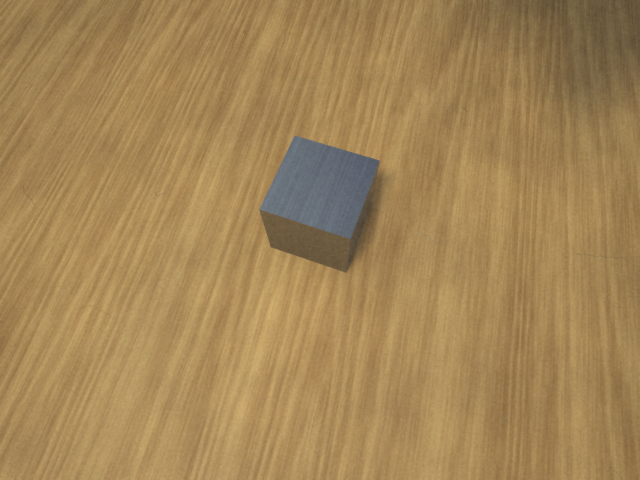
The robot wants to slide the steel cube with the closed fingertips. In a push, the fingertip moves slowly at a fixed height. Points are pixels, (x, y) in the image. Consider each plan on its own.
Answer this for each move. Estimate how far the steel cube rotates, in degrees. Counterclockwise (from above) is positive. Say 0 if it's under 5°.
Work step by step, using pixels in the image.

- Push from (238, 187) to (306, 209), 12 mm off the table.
Center of mass: (321, 206)
The line of the push goes through the center of mass.
That leaves almost no lever to turn it.
Answer: 0

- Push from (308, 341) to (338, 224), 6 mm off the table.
Center of mass: (321, 206)
Looking along the push, its line passes 8 mm right of the center of mass.
Pushing on the right turns it counterclockwise.
Answer: 21
